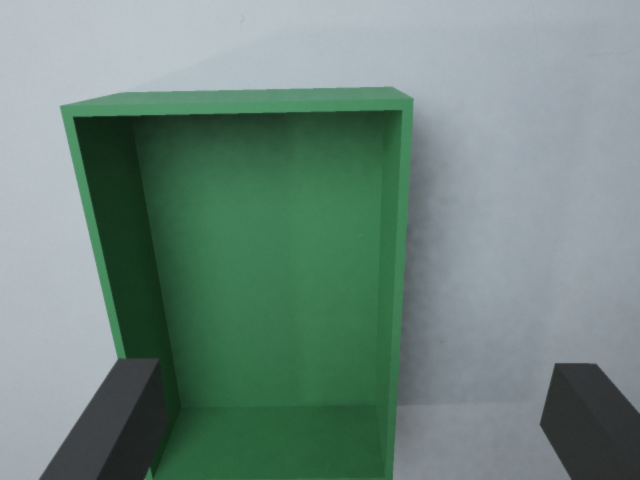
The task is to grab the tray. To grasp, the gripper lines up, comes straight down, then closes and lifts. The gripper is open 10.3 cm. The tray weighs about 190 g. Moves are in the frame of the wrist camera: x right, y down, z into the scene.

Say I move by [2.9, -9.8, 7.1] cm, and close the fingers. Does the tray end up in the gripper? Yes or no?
No

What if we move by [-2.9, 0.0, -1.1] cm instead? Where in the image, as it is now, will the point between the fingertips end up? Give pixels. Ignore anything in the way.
[241, 402]

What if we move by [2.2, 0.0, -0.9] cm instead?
[445, 398]

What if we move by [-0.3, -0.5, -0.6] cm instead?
[345, 376]

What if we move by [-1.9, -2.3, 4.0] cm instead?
[294, 288]

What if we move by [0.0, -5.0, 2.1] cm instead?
[350, 211]

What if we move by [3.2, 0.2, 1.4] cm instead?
[458, 381]

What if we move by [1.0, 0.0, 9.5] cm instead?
[360, 324]

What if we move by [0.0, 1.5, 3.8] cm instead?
[346, 395]
